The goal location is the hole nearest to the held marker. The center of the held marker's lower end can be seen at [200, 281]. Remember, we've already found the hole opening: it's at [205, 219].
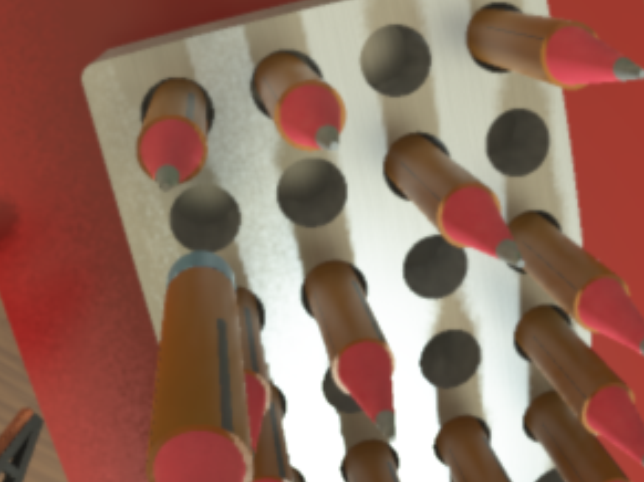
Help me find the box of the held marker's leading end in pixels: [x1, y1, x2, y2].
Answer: [171, 253, 230, 309]
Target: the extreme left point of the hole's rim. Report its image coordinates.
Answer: [169, 219]
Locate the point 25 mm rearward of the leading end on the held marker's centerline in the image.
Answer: [200, 323]
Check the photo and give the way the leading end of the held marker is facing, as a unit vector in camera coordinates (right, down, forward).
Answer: [0.00, -0.29, 0.96]
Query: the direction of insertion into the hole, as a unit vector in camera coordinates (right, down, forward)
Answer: [0.00, -0.29, 0.96]
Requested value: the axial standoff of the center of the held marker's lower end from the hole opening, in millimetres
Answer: 47.6 mm
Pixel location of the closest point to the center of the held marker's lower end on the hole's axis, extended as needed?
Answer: [206, 275]
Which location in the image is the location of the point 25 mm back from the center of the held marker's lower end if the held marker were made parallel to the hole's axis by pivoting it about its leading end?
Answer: [200, 323]
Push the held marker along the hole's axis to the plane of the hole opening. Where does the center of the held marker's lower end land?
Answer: [200, 224]
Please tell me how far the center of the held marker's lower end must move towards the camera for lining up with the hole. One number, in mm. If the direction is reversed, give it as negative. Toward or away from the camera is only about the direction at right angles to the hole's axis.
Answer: 1.6
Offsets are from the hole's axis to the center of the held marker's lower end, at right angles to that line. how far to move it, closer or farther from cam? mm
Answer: closer, 1.6 mm
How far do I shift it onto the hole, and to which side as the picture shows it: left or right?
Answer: 1.4 mm to the right
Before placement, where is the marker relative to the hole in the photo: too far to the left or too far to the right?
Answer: It's too far to the left.
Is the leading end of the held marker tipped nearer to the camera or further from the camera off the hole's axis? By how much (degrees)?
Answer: 0 deg
